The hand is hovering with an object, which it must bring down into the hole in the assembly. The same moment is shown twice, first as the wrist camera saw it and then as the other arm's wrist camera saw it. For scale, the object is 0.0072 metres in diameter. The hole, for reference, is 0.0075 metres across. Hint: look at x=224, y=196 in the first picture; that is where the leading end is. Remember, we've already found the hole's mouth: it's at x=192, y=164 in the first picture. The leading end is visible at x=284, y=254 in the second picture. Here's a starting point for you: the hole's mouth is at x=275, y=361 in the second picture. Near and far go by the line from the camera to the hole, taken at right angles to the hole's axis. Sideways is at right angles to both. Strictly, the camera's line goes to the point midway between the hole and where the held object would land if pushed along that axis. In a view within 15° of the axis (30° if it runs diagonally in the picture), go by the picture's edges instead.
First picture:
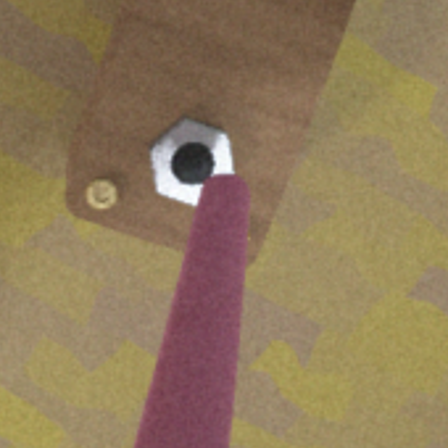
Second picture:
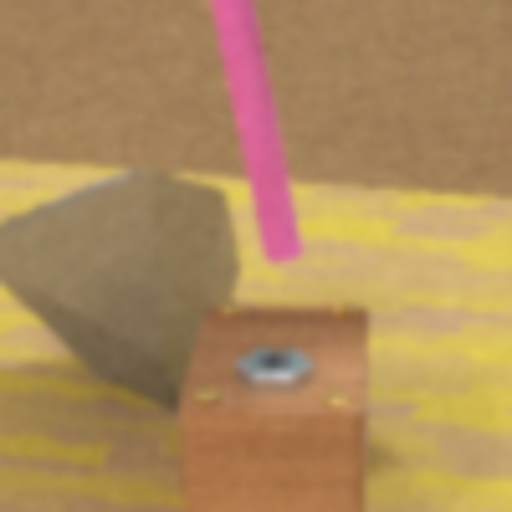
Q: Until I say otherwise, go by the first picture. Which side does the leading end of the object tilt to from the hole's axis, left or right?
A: Right
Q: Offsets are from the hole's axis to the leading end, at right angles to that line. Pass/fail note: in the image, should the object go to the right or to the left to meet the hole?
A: To the left
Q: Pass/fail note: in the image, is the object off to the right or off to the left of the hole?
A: Off to the right
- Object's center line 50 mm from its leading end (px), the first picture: x=197, y=364
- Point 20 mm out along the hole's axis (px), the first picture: x=210, y=195
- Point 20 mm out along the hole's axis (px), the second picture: x=274, y=263
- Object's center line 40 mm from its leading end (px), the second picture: x=243, y=54
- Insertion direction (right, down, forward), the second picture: [0.02, 0.94, 0.35]
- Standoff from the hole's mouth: 21 mm
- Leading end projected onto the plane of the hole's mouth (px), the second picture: x=284, y=360
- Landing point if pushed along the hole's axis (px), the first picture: x=204, y=162
